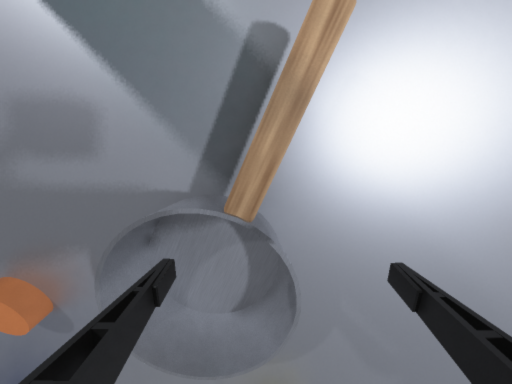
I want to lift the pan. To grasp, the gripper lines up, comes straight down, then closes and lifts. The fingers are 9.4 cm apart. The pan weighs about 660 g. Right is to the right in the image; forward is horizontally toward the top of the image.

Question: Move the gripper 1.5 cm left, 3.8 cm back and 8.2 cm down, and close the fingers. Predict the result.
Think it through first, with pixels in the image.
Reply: Open fingertips: (197, 247) and (309, 249)
Their height above the table: 3.3 cm
Way in: clear.
The fingers overlap it by 2.9 cm from their tips.
Width at the pads: 1.2 cm
Once gripped, the pads press on it about 30° from head-on.
Weight: about 660 g
Center of mass: (212, 265), 6.7 cm horizontally from the middle of where it's gripped
That's more twist than the pads can resist.
Answer: It swings in the fingers, since they grip too far from its center of mass.
